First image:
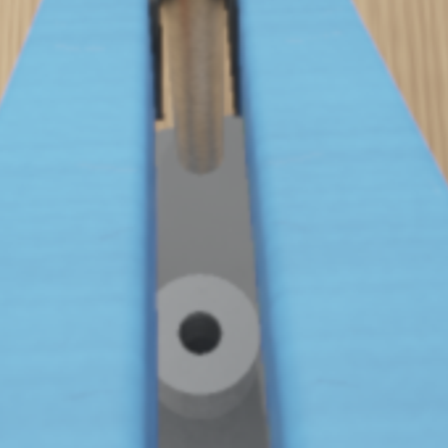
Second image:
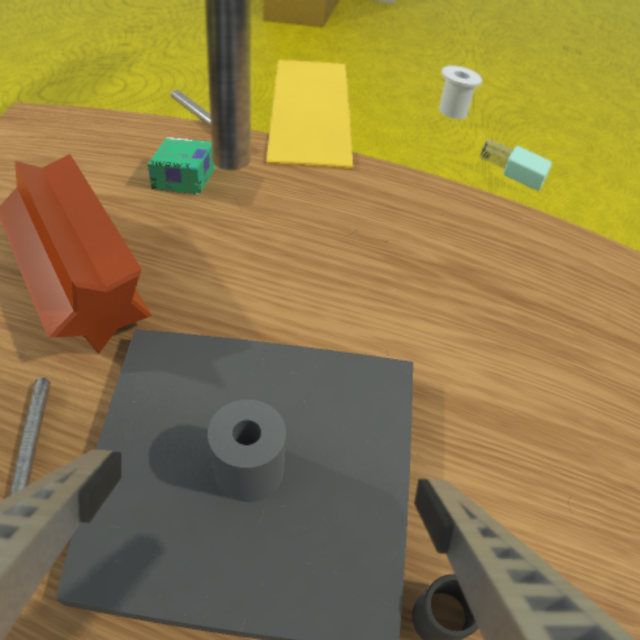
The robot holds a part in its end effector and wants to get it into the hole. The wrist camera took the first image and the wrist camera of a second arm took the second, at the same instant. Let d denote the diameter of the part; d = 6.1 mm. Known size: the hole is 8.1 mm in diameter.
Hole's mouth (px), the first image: (200, 333)
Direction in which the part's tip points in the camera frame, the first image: [0.03, 0.49, 0.87]
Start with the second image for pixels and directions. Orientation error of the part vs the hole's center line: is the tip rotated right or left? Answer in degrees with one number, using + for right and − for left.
-1
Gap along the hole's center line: 88.5 mm
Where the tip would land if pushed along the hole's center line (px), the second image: (245, 434)
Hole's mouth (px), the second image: (246, 432)
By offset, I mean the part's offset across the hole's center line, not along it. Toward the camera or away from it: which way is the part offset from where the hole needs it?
Toward
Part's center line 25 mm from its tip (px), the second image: (228, 21)
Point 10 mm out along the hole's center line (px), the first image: (199, 318)
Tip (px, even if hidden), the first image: (200, 153)
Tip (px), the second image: (231, 163)
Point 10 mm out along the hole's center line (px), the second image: (245, 413)
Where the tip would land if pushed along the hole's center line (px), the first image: (204, 332)
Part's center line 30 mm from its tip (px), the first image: (195, 44)
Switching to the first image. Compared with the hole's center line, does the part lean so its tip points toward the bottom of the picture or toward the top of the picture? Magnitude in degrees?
Down, 1 deg
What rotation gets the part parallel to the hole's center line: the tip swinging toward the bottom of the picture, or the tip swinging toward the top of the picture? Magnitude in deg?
Up, 1 deg
